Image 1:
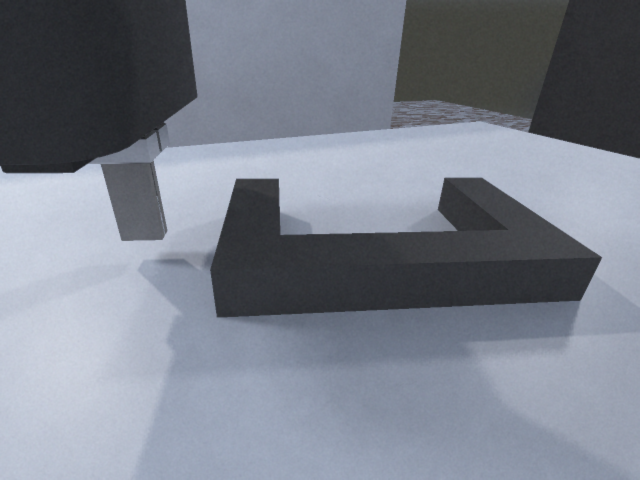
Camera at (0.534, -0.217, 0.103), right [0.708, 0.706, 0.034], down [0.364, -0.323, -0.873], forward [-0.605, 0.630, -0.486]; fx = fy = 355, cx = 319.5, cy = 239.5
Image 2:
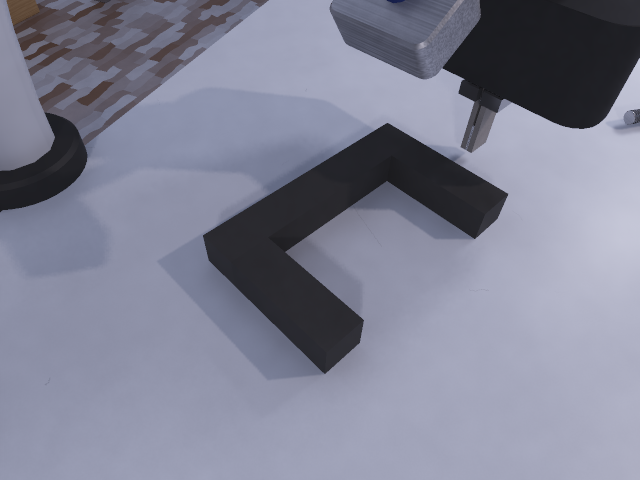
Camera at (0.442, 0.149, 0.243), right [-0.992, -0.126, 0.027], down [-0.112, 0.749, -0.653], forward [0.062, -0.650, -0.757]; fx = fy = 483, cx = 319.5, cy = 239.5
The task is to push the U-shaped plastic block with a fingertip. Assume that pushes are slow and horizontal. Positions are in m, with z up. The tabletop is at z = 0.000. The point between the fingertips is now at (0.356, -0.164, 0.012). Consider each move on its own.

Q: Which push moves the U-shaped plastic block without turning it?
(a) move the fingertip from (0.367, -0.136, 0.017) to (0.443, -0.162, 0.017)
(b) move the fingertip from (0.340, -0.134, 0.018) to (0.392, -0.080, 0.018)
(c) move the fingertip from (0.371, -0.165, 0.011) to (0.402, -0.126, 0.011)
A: (c)

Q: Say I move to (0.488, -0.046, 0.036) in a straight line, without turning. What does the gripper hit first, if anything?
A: The U-shaped plastic block

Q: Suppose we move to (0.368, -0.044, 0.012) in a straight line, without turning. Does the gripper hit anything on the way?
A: Yes
